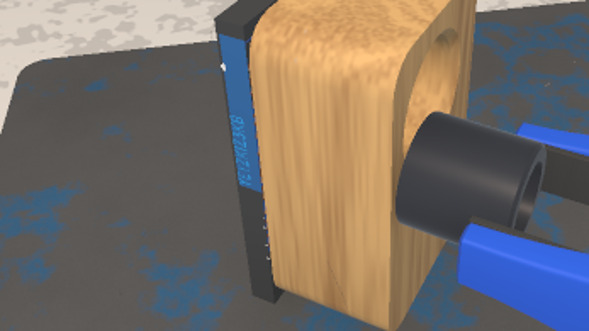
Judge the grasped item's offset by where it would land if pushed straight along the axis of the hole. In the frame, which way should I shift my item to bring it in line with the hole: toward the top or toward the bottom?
top
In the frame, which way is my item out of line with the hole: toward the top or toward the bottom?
bottom
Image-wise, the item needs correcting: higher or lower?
Higher
